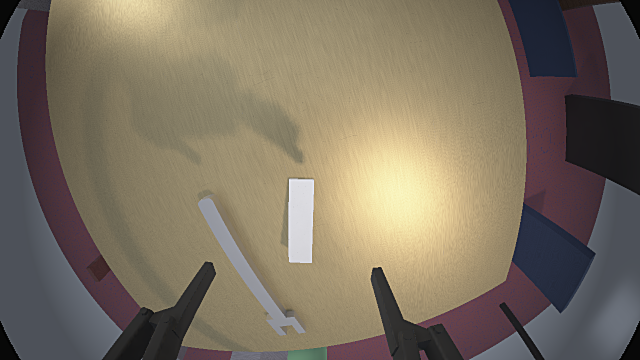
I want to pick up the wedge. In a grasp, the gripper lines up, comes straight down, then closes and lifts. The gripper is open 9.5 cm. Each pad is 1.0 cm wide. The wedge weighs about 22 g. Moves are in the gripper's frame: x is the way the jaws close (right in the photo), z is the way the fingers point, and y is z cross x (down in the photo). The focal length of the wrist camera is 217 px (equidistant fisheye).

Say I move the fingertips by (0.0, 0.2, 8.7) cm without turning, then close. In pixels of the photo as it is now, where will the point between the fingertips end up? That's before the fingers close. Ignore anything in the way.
(299, 211)

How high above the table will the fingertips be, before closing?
1.6 cm

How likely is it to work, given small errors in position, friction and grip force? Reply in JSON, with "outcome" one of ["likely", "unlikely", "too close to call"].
{"outcome": "unlikely"}
